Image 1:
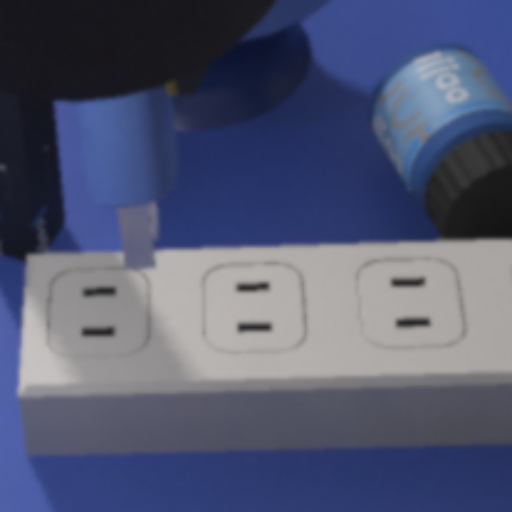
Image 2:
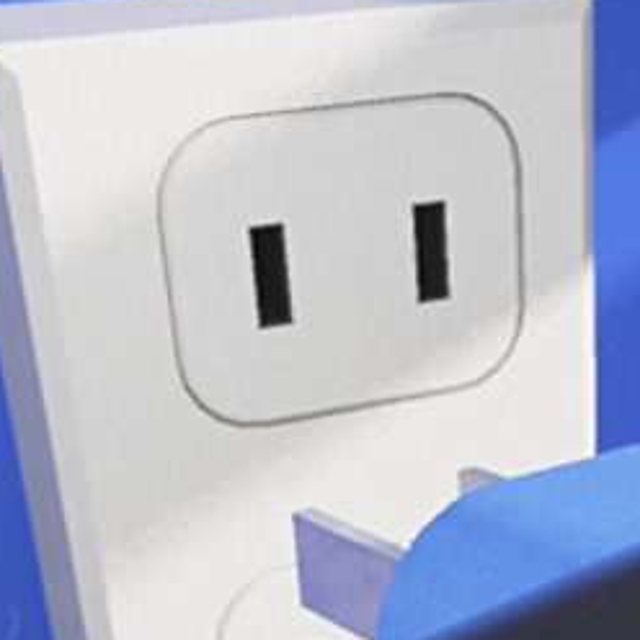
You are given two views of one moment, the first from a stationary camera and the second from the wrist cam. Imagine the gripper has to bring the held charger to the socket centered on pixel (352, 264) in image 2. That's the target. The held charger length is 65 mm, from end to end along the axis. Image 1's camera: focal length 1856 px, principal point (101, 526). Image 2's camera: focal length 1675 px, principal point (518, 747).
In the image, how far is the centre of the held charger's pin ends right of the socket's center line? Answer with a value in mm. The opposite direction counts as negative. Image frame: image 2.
-7
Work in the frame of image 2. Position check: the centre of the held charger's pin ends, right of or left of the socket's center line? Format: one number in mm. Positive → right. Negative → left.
-7
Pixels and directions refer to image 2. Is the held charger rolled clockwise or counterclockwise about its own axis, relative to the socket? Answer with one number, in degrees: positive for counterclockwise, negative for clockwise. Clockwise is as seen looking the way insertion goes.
-2.6
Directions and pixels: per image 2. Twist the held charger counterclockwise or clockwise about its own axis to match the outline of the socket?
counterclockwise
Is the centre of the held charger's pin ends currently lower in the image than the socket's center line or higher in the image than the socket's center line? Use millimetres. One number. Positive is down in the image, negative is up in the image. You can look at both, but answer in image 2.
11
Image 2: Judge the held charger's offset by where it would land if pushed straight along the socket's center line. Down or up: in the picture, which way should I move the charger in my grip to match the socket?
up
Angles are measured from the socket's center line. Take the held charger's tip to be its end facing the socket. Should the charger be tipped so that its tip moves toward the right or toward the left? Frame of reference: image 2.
Its tip should move toward the right.
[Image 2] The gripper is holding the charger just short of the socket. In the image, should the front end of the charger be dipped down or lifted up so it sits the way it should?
up
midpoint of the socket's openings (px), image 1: (98, 311)
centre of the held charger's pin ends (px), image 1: (142, 253)
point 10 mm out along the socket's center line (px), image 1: (96, 278)
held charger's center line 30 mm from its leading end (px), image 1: (127, 121)
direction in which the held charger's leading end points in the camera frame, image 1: [0.12, 0.79, 0.61]
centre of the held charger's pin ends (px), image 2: (386, 532)
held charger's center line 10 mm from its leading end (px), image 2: (478, 573)
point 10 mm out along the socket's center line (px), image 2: (403, 297)
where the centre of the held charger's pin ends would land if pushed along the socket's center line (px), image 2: (269, 419)
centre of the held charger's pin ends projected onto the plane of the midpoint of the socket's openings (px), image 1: (147, 334)
